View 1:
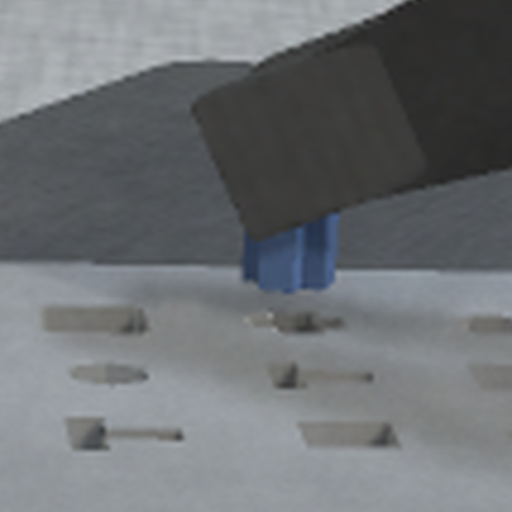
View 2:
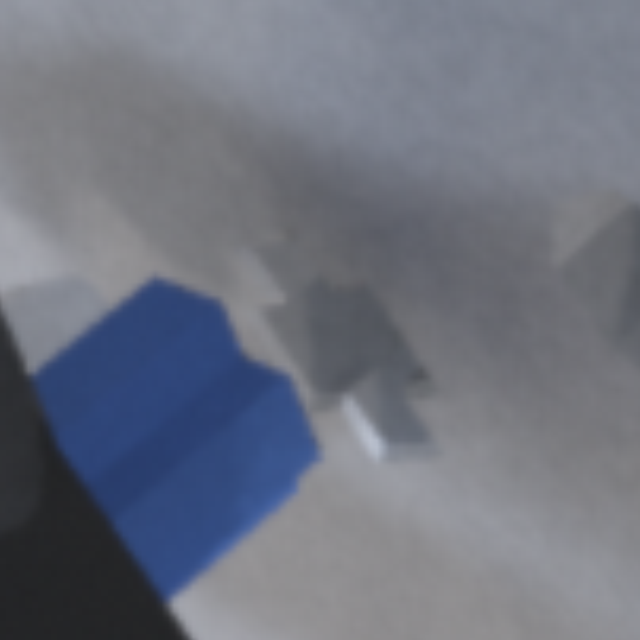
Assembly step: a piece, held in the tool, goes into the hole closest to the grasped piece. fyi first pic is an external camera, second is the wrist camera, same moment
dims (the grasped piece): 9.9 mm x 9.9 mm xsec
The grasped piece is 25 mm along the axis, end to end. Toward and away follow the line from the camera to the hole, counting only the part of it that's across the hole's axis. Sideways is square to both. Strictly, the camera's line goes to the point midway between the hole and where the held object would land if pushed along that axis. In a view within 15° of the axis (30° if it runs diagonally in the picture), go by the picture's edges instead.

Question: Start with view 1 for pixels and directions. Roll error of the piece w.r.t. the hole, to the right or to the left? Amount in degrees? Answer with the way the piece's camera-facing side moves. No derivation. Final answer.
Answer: 24° left

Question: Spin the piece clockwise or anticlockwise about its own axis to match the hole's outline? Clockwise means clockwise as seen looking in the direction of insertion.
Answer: anticlockwise

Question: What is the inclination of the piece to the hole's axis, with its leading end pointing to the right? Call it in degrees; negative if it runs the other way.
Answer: 0

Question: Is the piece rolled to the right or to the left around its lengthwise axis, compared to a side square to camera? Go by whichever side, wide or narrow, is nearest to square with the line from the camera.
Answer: left

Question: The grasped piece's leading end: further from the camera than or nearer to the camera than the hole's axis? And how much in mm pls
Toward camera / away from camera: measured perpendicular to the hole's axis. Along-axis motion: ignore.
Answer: 1.5 mm further

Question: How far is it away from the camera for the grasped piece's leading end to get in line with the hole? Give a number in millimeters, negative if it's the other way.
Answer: -1.5

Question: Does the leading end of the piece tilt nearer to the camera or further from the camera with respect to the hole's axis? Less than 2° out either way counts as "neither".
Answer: neither
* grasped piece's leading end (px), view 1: [288, 283]
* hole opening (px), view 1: [296, 322]
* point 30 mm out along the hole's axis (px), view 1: [311, 77]
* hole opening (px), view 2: [336, 349]
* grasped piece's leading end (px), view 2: [230, 380]
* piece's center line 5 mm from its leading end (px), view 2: [144, 450]
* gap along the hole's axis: 4.4 mm
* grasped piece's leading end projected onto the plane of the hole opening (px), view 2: [302, 319]
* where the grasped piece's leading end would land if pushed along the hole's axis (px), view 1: [285, 318]
